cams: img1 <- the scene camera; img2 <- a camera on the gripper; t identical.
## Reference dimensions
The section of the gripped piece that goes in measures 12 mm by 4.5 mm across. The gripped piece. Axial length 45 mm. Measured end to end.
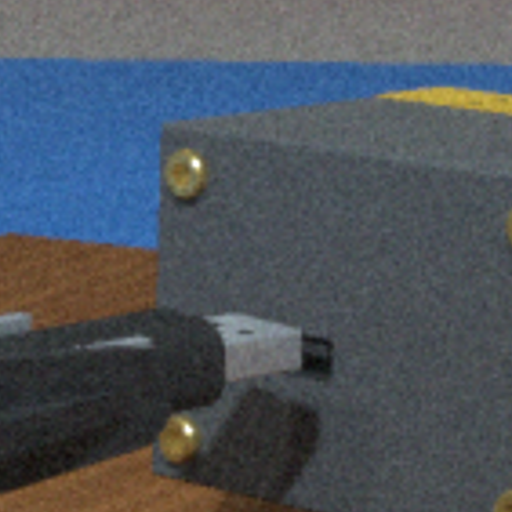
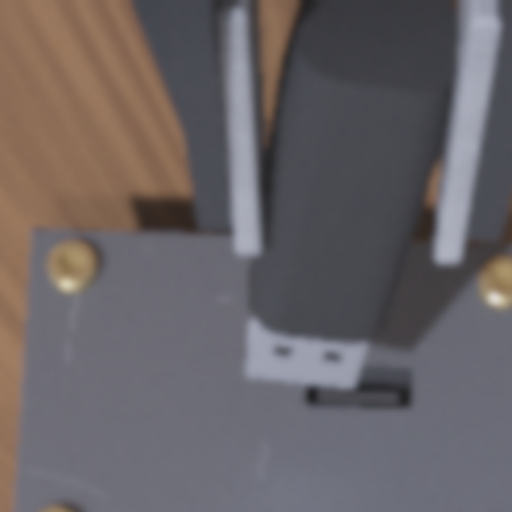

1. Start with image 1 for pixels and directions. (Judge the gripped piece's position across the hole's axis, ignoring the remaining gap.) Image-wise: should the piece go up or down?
Down
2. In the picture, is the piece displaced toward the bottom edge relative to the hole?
No
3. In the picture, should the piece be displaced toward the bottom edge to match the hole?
Yes
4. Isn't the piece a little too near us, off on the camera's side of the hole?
Yes
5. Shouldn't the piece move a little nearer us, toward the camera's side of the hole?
No
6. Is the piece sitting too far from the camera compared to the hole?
No
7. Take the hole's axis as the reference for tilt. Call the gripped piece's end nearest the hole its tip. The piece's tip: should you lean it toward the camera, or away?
away
